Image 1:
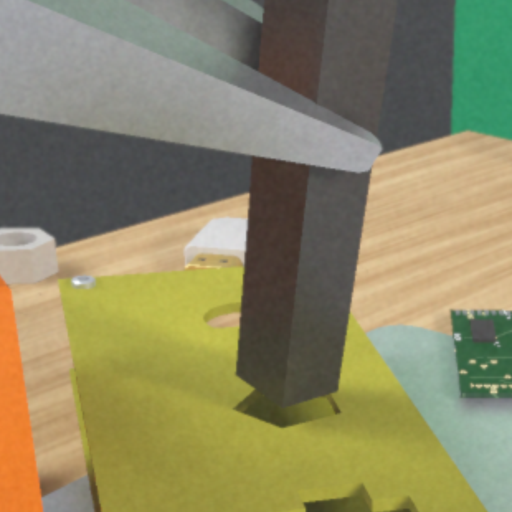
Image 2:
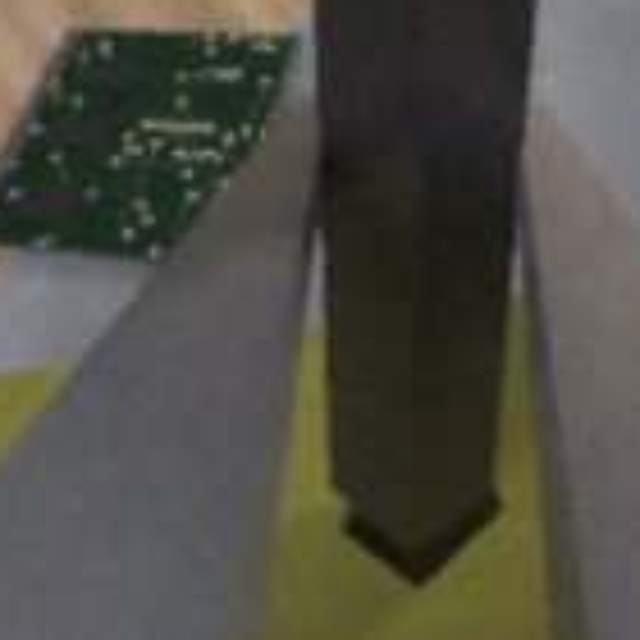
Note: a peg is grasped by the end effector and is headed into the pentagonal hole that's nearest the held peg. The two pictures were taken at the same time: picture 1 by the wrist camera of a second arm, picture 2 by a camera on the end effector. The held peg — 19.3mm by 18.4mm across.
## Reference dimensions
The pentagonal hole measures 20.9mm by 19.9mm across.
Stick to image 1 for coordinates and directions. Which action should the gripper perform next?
Swing the peg's top 6° left and 18° away from the camera, pivoting on its bottom. Move the peg 0.9 mm away from the camera. Then push it straight in.
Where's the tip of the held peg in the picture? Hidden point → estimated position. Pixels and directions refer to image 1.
[288, 374]
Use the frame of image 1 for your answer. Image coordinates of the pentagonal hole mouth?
[288, 403]
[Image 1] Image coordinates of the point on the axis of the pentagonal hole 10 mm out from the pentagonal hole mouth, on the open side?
[287, 355]
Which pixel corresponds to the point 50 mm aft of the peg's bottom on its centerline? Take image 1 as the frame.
[315, 142]
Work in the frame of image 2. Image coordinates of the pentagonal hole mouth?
[420, 489]
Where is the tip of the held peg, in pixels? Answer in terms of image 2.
[411, 464]
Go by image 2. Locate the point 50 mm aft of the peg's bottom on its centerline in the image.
[419, 198]
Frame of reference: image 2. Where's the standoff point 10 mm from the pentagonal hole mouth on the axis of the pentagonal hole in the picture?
[395, 451]
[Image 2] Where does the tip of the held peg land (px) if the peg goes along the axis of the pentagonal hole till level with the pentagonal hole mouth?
[428, 489]
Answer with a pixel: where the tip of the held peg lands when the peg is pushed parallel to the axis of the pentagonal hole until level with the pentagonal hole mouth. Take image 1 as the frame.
[289, 405]
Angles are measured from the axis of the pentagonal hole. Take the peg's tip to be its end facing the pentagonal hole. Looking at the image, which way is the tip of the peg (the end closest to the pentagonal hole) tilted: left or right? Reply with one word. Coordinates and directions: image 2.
left
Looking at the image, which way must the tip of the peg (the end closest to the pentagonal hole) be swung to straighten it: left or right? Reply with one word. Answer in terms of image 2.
right
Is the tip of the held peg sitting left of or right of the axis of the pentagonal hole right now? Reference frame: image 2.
right
